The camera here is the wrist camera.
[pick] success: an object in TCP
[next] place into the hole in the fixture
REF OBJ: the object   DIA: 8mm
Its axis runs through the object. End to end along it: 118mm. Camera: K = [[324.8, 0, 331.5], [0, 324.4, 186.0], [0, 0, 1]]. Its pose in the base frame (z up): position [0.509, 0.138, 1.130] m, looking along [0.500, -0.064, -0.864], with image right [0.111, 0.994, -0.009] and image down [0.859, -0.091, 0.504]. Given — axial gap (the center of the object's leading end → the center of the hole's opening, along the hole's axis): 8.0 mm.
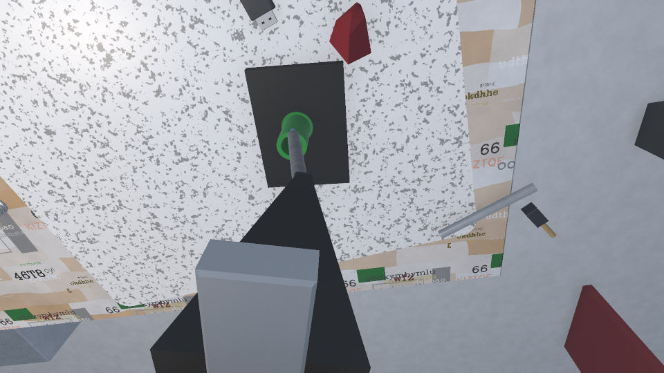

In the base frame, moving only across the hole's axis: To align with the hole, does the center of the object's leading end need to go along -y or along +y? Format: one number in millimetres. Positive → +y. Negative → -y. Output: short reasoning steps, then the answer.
Move right ≈ 3.5 mm, along [0.44, 0.90, 0.00]
Move to the far side ≈ 17.2 mm, along [0.90, -0.44, 0.00]
y: 3.5 × 0.9 + 17.2 × -0.44 = -4.4 mm
Final answer: -4.4
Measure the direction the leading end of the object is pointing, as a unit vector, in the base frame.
[-0.03, -0.16, -0.99]
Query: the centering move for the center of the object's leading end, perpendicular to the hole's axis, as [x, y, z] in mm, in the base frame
[17.0, -4.4, 0.0]
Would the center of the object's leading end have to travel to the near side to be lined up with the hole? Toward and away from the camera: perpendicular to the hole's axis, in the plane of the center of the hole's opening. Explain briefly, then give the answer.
Leading end at x=292, y=128, hole at x=291, y=146
Gap along the axis ≈ 8.0 mm
Pushed straight in, it lands at x=293, y=124
Its miss has a component of 21.5 px to the near side
Scale that way ≈ 1.25 px/mm
Offset = 21.5 / 1.25 = 17.2 mm
Final answer: No
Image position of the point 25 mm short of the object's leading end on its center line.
x=294, y=141
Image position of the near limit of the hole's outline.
x=294, y=137
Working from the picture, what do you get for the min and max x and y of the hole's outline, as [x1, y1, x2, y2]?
[281, 136, 302, 155]
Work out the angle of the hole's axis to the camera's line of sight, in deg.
24
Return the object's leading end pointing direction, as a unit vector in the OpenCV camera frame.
[-0.16, -0.51, 0.85]
